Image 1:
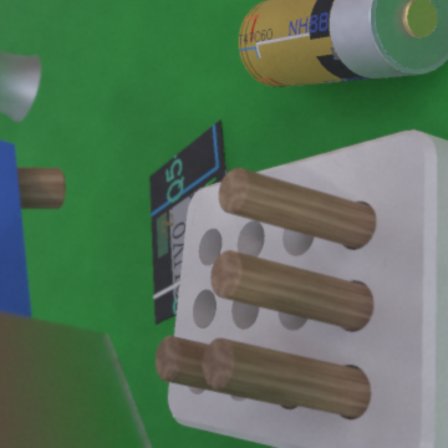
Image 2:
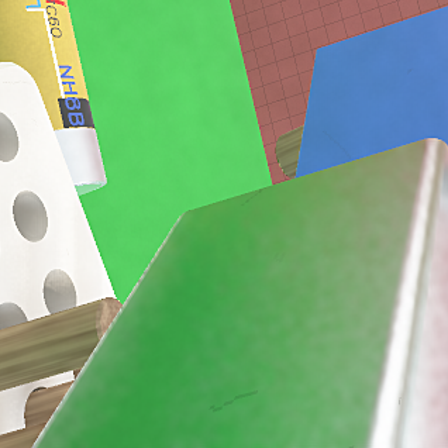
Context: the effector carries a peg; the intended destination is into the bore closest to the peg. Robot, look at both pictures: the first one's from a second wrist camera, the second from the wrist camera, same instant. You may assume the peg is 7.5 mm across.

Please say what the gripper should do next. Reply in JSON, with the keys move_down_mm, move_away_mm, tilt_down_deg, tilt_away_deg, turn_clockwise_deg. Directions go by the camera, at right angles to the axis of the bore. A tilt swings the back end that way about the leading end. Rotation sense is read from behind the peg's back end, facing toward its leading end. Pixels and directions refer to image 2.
{"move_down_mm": -3.8, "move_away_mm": 0.2, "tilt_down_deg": 6, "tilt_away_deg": 13, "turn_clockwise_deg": 0}
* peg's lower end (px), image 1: (60, 188)
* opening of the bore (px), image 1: (250, 240)
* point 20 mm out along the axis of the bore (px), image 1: (164, 217)
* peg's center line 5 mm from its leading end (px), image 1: (33, 188)
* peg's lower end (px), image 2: (289, 158)
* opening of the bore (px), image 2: (30, 216)
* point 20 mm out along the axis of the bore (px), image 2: (142, 180)
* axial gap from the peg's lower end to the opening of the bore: 44 mm
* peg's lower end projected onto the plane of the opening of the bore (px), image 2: (36, 239)
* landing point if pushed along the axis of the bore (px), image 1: (262, 242)
